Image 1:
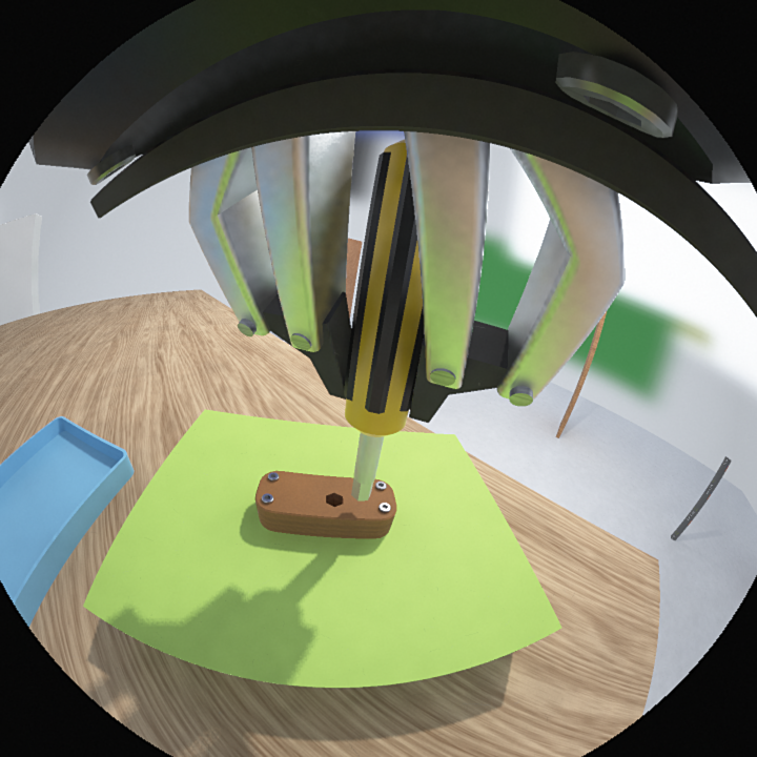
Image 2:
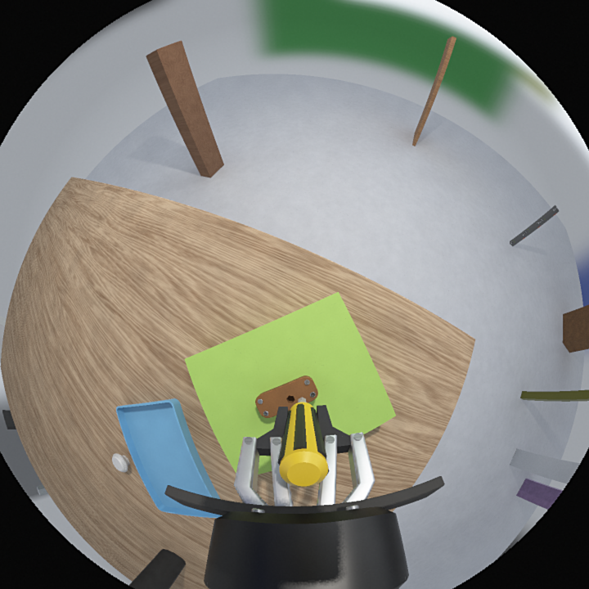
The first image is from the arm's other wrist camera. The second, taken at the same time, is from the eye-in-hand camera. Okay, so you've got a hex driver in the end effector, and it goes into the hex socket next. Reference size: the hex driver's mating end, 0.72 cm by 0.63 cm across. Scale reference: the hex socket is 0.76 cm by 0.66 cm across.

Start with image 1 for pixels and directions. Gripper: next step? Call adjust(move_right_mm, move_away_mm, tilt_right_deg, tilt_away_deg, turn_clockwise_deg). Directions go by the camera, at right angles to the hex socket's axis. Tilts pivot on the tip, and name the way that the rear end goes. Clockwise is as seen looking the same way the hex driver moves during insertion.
adjust(-9.4, 2.5, 1, 3, -22)
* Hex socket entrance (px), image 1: [334, 499]
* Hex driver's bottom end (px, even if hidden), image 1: [361, 494]
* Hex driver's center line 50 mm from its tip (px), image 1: [384, 365]
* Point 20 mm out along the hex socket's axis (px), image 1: [338, 461]
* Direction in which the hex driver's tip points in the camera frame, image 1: [-0.15, 0.89, 0.43]
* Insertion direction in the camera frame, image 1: [-0.17, 0.91, 0.39]
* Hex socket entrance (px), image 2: [290, 399]
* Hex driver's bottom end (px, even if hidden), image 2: [302, 401]
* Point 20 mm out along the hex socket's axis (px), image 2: [289, 404]
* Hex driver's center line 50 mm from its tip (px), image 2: [302, 422]
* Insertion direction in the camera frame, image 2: [0.04, 0.27, 0.96]
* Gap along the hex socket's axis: 7.9 mm
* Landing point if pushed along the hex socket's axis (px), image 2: [302, 399]
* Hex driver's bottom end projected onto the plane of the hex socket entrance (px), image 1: [358, 508]
